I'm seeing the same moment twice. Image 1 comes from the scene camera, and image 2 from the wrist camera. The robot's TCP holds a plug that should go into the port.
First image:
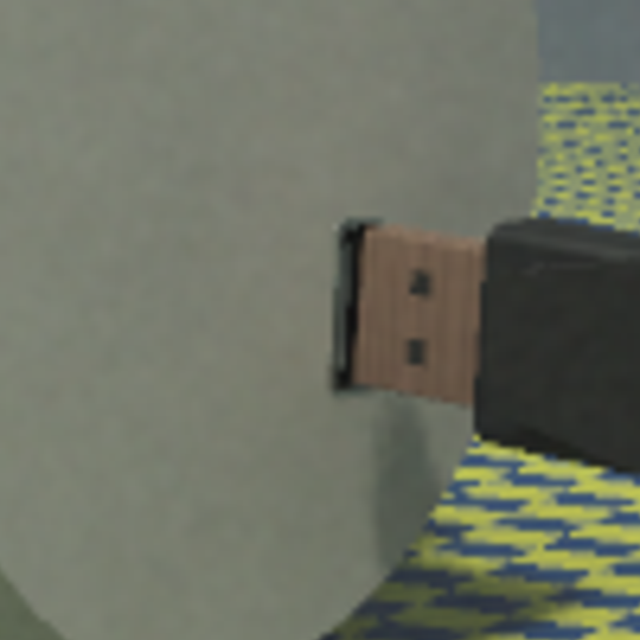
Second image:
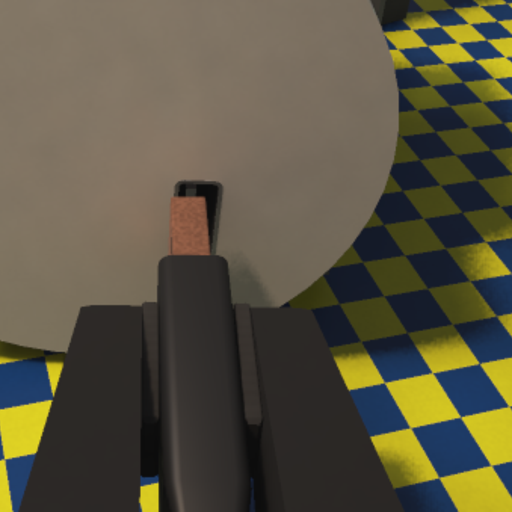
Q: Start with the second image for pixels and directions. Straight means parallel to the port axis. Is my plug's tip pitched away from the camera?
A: No.
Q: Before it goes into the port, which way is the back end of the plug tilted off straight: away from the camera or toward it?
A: The back end is tilted 3° away from the camera.
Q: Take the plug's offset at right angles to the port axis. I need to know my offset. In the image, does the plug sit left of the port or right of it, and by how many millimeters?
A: Left of it, 1.3 mm
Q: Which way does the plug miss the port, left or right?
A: left
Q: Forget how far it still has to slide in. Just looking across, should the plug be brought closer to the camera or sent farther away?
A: farther away
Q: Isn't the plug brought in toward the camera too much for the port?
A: Yes
